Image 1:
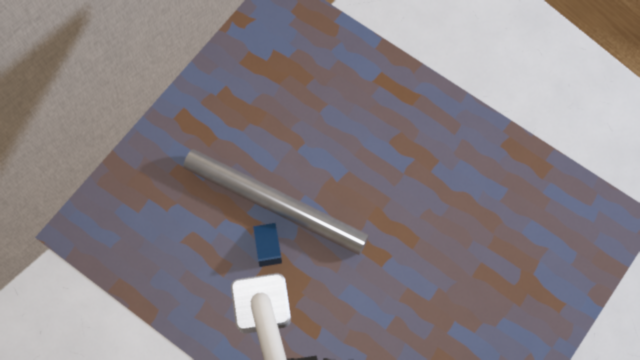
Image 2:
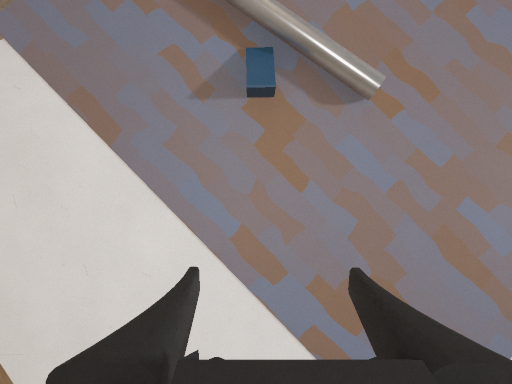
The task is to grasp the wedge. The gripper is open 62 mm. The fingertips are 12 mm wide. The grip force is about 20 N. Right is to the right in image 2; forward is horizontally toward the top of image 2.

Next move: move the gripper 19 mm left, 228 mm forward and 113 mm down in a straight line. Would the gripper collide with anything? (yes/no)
no
